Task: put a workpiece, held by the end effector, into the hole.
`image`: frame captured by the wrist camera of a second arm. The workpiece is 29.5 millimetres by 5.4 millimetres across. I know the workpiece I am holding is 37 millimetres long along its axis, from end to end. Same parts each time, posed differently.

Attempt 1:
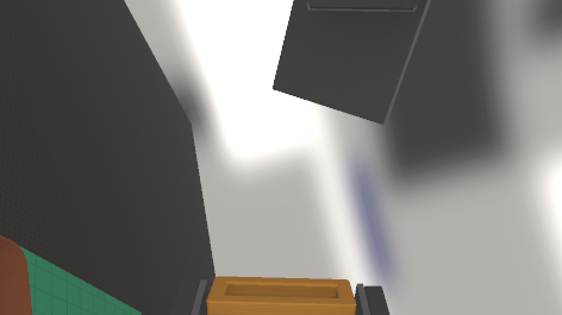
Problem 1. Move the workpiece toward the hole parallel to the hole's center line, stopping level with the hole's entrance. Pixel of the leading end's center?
(317, 279)

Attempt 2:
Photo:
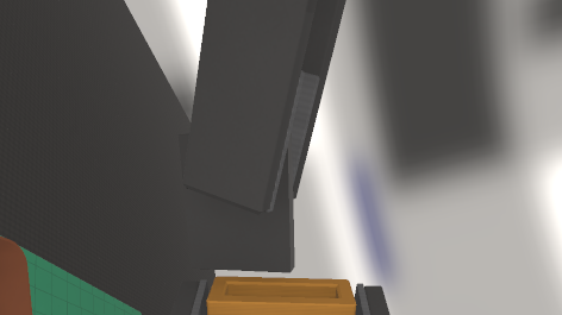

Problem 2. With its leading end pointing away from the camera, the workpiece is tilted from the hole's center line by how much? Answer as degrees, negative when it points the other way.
-8

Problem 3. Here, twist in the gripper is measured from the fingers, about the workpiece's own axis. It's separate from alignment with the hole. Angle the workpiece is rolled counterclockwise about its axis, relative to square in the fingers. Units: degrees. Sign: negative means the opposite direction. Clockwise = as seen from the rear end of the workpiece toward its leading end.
10

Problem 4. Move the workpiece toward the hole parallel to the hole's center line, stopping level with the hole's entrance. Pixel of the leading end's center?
(243, 280)

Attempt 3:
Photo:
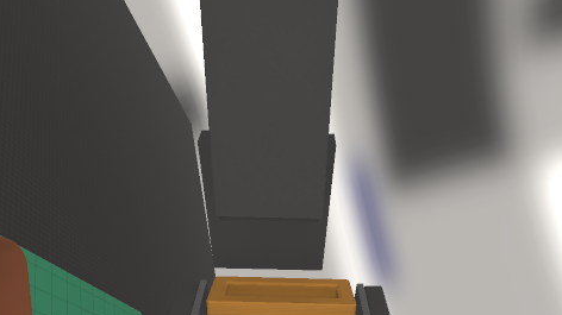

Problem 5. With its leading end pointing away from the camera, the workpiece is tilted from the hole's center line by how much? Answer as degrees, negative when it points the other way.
19

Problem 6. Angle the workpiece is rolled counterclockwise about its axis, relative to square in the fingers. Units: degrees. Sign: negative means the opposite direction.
0

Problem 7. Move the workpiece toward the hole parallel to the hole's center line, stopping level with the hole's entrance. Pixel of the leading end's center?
(268, 286)

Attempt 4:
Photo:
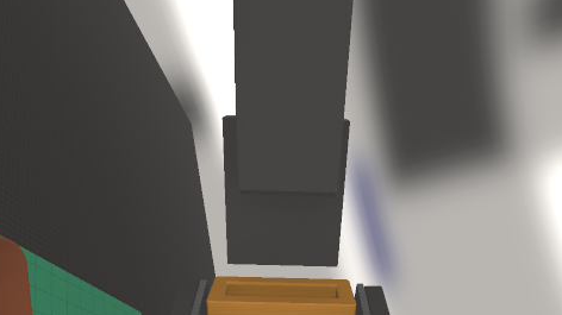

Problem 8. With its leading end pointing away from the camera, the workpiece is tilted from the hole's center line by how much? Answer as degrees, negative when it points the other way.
0

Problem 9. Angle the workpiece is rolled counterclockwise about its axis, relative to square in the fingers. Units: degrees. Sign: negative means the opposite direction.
0

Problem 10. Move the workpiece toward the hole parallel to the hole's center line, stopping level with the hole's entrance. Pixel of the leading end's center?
(282, 289)

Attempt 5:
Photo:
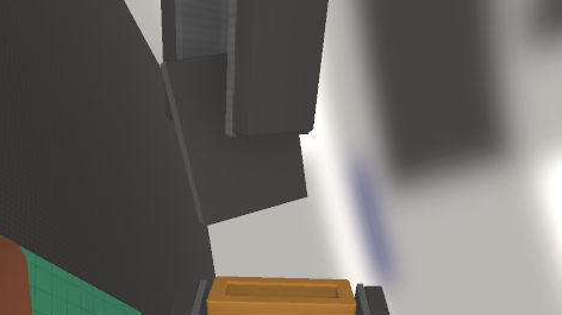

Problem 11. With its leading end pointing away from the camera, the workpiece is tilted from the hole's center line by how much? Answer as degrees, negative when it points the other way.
-1

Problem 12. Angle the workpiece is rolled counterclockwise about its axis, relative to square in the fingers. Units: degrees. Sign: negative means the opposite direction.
-23

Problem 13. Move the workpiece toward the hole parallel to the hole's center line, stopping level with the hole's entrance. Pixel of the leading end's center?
(255, 284)

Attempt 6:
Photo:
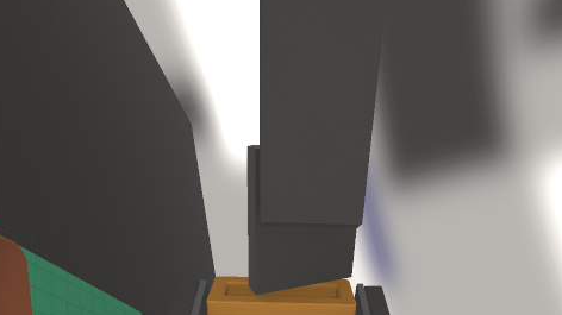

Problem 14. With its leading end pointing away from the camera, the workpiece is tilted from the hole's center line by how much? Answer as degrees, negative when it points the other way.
0

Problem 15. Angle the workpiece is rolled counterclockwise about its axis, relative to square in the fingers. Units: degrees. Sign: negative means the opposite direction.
25

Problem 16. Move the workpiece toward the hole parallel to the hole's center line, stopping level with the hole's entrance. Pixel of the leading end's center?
(301, 290)

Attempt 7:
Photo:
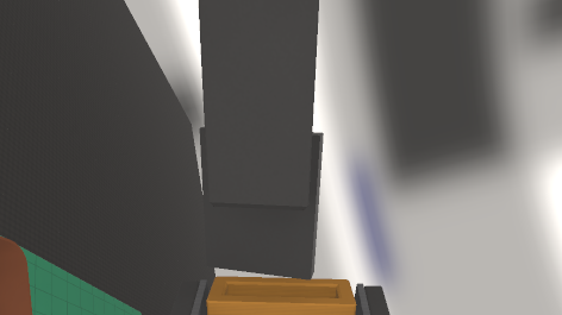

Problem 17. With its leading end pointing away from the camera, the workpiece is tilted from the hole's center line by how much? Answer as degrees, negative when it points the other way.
0

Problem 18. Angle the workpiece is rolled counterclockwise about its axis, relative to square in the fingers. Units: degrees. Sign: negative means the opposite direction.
-9

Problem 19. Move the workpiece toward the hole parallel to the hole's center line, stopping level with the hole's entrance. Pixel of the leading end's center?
(260, 287)

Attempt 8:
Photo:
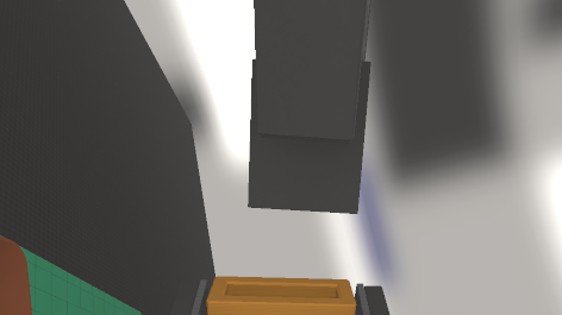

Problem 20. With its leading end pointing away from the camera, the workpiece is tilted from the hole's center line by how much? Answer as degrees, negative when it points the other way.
-12

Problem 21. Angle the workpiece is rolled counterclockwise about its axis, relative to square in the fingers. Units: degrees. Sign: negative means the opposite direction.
5

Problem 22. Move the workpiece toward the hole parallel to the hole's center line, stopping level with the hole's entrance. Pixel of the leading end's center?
(299, 280)
